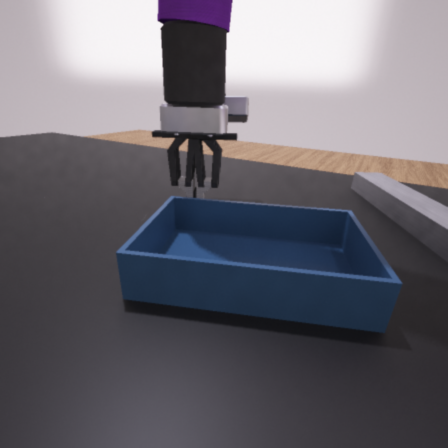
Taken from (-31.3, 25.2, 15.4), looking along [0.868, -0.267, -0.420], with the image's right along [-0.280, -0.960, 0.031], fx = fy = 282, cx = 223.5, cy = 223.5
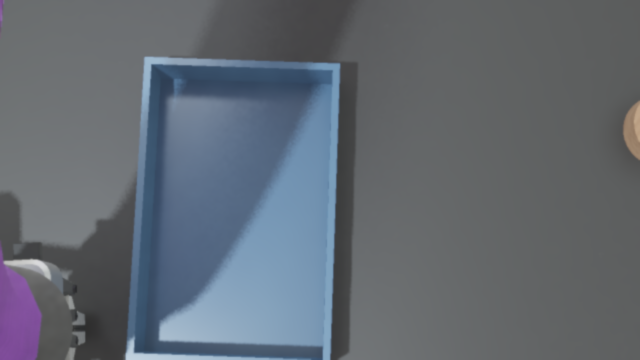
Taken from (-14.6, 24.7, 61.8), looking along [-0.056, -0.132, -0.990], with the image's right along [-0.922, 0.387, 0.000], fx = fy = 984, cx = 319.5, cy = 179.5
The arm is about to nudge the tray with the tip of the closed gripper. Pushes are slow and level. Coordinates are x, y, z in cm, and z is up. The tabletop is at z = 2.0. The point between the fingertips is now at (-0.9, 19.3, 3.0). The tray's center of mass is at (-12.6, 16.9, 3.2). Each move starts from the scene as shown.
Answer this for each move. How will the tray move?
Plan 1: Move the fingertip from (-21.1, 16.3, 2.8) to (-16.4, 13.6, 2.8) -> It slides, and turns counterclockwise by about 20° (seen from above).
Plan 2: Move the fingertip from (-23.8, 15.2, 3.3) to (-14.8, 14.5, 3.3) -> It slides, and turns counterclockwise by about 15° (seen from above).
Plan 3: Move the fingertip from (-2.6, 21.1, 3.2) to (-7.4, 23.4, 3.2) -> It slides, and turns counterclockwise by about 20° (seen from above).
